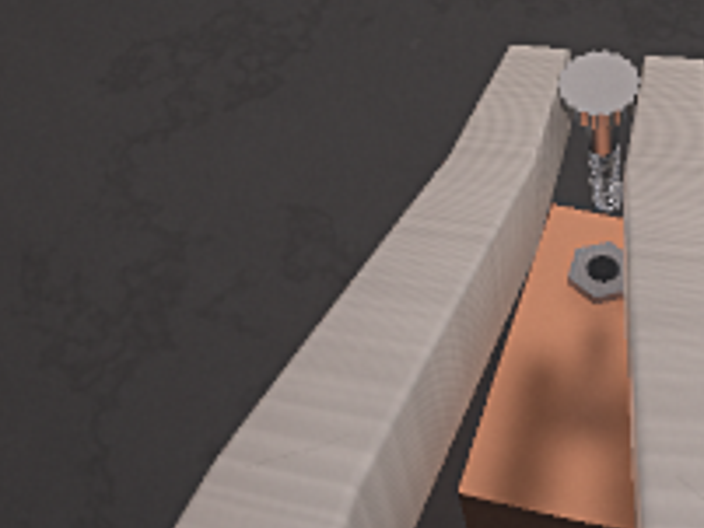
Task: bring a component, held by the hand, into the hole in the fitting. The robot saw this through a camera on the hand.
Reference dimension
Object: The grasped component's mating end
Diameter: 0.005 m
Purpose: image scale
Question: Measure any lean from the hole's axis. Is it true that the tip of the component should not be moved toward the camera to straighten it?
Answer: No

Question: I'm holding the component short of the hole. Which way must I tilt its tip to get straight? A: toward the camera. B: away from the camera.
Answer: A

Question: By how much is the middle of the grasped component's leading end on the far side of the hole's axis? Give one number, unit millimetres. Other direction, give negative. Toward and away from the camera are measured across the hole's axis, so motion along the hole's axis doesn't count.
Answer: 1.4

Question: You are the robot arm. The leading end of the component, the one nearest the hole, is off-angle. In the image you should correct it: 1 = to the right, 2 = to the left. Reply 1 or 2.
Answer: 2
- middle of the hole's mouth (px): [602, 268]
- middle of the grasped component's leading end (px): [607, 199]
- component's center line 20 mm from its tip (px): [602, 131]
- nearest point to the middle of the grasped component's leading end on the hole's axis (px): [606, 206]
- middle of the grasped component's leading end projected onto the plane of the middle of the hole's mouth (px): [603, 262]
